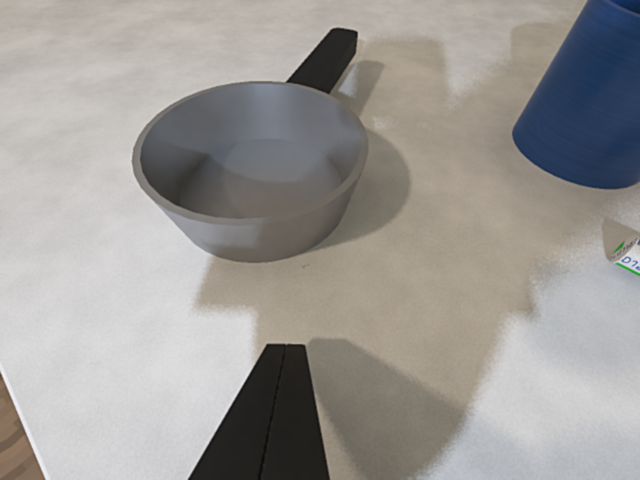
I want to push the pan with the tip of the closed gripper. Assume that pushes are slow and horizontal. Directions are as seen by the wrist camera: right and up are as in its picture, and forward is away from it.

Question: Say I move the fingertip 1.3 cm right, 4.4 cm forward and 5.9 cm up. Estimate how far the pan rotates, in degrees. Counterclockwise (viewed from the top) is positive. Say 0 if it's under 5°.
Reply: 12
